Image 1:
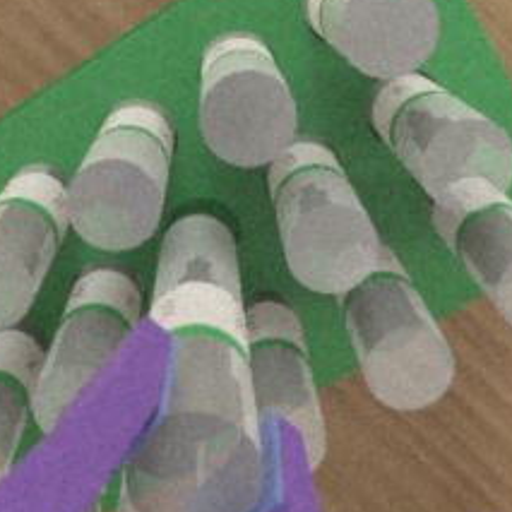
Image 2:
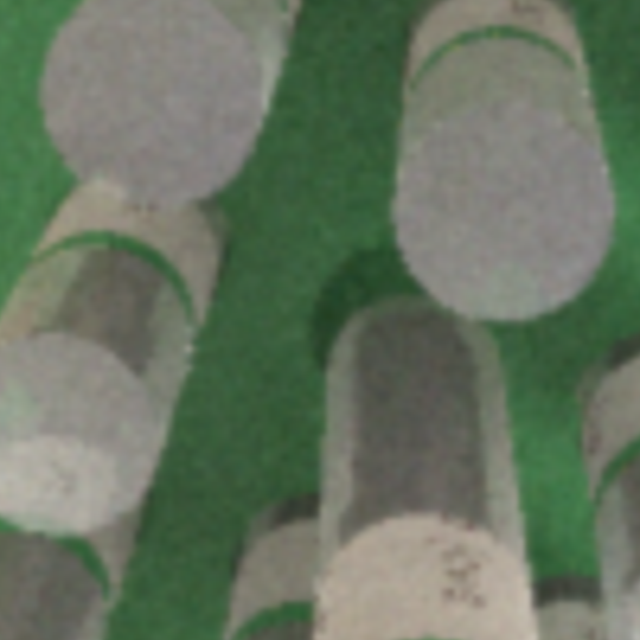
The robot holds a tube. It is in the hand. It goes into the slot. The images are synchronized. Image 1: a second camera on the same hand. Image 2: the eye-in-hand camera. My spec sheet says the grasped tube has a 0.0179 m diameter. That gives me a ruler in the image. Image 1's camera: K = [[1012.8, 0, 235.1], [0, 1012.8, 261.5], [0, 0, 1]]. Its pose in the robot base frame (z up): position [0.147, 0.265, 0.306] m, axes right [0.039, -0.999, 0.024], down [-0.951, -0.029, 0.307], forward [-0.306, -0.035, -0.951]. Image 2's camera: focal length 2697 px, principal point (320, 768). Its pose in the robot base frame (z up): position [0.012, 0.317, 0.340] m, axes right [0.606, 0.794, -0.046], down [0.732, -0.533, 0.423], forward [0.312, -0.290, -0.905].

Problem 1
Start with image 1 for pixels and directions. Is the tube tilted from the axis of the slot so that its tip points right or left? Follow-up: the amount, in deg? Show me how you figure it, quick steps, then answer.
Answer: Tip at (198, 250)
50 mm back along its center line: (197, 313)
If it were straight, that would be at (195, 326)
The difference has a component of 1.2 px right
At about 5.14 px/mm, that's 1.2 / 5.14 = 0.2 mm
Its back end leans asin(0.2 / 50) = 0° that way
Answer: 0°
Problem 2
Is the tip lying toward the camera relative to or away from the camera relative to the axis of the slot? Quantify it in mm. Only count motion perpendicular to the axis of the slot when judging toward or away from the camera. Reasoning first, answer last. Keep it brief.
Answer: Image 1: tip at (198, 250), slot at (203, 235)
Image 2: tip at (414, 374), slot at (402, 331)
Let g be the gap along the axis, d the offset away from image 1's camera, and s the offset to the right in image 1
s ≈ -1.2 mm
In image 1 it looks 3.7 mm out along the axis: 0.28 g + 0.96 d + 0.01 s = 3.7
In image 2 it looks 4.3 mm out along the axis: 0.27 g - 0.73 d + 0.62 s = 4.3
Solving: g = 16.3 mm, d = -0.9 mm
Answer: toward, 0.9 mm
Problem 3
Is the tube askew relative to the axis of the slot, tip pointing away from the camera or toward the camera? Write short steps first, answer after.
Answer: If it were straight, the tube would be seen about 17° from end-on
It's seen about 14° from end-on
Its back end leans 17 - 14 = 3° toward the camera, so its tip points away from the camera
Answer: away
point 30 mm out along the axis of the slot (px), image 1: (202, 272)
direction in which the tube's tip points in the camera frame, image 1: [-0.03, -0.26, 0.97]
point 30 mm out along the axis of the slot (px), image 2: (396, 416)
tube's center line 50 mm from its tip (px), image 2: (422, 569)
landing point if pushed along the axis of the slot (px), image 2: (416, 331)
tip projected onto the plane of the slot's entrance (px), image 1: (199, 231)
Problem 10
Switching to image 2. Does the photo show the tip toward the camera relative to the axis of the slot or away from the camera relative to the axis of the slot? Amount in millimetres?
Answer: toward, 0.1 mm
